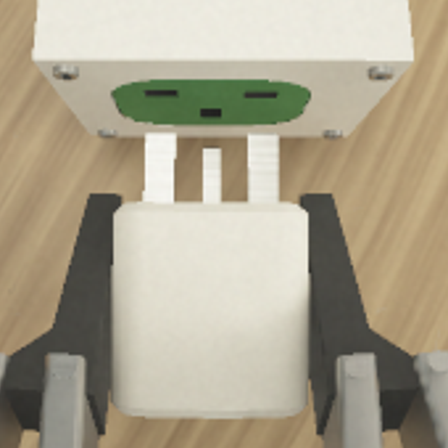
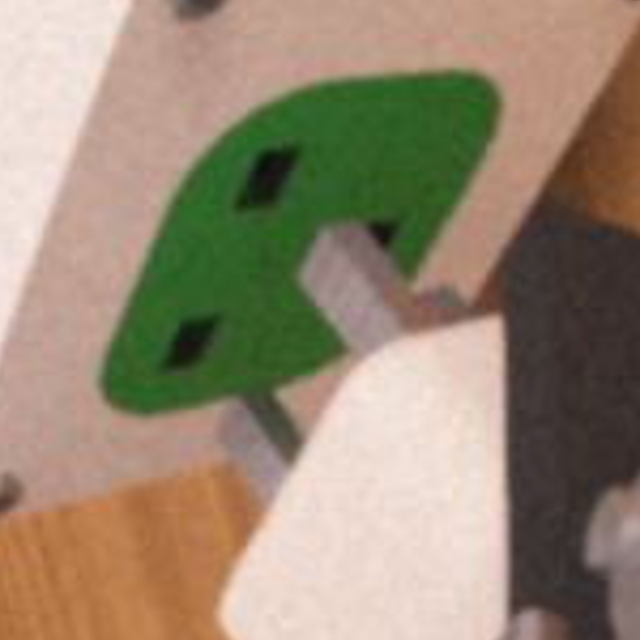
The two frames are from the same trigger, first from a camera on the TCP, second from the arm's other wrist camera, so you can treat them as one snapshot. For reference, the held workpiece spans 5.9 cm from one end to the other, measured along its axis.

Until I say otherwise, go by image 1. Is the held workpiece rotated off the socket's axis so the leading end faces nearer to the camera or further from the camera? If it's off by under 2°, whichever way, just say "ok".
ok

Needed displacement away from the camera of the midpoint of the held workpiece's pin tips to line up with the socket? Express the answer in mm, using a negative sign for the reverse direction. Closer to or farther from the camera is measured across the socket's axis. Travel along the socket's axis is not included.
0

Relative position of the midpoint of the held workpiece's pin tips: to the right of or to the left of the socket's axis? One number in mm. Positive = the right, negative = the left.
0
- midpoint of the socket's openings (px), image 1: [211, 105]
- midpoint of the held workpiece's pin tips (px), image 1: [211, 143]
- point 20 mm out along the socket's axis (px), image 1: [211, 190]
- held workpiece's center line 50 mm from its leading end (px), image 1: [210, 362]
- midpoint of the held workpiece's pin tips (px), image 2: [356, 313]
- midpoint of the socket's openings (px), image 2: [303, 251]
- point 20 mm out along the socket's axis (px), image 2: [418, 400]
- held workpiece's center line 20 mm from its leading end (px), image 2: [477, 469]
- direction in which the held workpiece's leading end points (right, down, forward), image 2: [-0.58, -0.67, 0.47]
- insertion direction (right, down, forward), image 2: [-0.58, -0.67, 0.47]
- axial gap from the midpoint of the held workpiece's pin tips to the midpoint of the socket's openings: 9 mm
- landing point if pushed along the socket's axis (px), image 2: [308, 250]
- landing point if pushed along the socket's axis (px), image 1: [211, 106]
